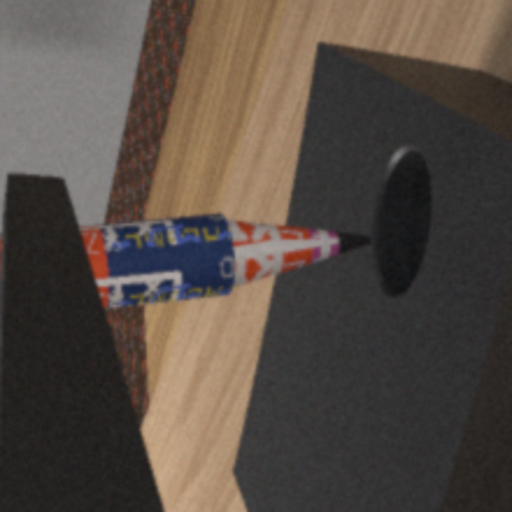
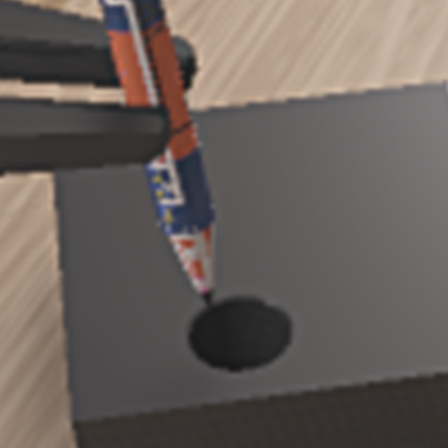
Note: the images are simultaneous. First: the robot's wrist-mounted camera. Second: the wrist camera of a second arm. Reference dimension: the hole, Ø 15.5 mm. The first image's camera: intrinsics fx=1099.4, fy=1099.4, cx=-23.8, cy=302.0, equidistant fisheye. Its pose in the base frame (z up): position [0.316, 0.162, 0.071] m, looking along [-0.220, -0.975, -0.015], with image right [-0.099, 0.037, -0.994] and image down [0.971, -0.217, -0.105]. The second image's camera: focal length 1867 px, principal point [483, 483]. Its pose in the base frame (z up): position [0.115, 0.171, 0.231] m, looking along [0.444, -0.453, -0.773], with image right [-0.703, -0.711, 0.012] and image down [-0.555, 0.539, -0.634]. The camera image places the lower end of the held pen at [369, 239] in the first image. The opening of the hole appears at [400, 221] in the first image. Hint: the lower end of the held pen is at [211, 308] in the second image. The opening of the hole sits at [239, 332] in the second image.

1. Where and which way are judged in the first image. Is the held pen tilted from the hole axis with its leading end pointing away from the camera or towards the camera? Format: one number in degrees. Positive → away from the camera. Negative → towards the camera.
2
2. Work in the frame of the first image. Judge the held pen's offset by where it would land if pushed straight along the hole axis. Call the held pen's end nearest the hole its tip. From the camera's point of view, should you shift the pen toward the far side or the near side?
The far side
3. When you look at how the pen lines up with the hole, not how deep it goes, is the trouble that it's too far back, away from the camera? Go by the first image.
No
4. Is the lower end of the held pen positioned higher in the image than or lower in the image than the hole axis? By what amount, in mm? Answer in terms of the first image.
lower, 2.3 mm
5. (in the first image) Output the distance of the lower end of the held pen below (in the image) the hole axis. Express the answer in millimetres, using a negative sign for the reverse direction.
2.3
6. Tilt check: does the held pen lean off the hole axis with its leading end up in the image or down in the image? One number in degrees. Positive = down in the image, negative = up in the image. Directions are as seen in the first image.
-12
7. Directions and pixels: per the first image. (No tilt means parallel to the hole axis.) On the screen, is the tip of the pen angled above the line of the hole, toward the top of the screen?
Yes
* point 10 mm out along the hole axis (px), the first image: [313, 209]
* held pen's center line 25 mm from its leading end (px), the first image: [134, 263]
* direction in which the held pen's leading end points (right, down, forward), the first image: [0.99, -0.10, 0.03]
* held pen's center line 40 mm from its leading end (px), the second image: [149, 72]
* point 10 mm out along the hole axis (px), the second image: [233, 285]
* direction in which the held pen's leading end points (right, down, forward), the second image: [0.11, 0.75, 0.65]
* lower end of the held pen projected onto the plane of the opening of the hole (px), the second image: [214, 329]
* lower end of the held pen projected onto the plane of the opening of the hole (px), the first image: [409, 245]
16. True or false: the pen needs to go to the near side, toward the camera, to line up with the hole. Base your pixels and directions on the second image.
True
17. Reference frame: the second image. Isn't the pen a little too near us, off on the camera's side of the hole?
No
